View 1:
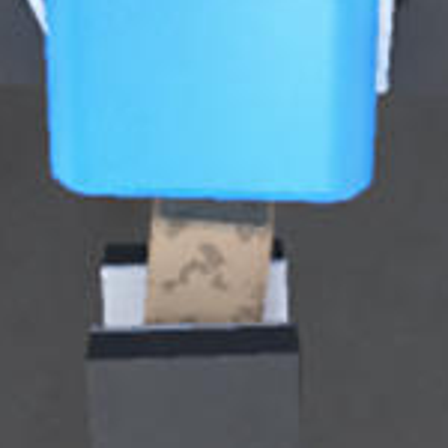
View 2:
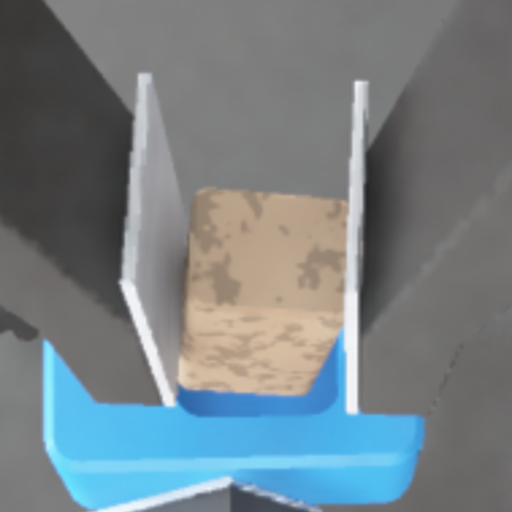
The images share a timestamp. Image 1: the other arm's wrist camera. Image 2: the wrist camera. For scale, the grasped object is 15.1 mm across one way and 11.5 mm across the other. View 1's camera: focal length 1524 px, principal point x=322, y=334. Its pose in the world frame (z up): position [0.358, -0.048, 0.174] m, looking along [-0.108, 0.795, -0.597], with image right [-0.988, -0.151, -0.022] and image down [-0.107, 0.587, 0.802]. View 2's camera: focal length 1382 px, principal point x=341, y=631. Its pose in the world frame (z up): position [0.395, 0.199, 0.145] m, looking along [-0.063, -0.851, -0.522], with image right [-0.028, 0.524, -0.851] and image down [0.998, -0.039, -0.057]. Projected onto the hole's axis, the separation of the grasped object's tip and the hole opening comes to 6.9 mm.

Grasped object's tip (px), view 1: x=215, y=190
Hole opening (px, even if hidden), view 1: x=234, y=118
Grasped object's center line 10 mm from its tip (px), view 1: x=205, y=279
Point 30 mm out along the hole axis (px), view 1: x=232, y=399
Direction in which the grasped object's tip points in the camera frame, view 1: [0.13, -0.85, -0.50]
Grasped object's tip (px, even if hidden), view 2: x=245, y=343
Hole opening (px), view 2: x=256, y=351
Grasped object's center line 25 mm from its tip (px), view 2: x=268, y=268
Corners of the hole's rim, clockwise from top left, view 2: x=171, y=289, x=337, y=286, x=342, y=414, x=173, y=418
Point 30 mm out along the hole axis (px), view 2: x=248, y=235
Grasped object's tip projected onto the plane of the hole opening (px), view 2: x=247, y=366
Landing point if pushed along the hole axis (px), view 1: x=215, y=120

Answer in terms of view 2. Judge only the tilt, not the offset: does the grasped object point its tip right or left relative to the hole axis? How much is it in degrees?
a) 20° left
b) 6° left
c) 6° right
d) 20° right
b

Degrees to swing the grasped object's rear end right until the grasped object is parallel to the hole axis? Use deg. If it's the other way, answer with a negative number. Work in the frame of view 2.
-6

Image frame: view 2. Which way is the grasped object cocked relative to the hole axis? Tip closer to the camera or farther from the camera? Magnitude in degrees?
Farther, 6°

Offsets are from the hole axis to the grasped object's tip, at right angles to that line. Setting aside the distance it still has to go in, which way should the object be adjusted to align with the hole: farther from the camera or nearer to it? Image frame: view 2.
Farther

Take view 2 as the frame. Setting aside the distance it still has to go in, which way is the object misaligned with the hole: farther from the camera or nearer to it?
Nearer

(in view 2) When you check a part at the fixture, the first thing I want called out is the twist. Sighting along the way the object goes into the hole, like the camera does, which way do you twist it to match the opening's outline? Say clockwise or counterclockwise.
counterclockwise

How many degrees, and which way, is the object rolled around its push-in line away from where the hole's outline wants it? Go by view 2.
3° clockwise.

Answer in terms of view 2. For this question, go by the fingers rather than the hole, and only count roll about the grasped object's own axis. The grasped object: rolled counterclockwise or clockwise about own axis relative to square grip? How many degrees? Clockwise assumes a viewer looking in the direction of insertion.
Counterclockwise, 1°
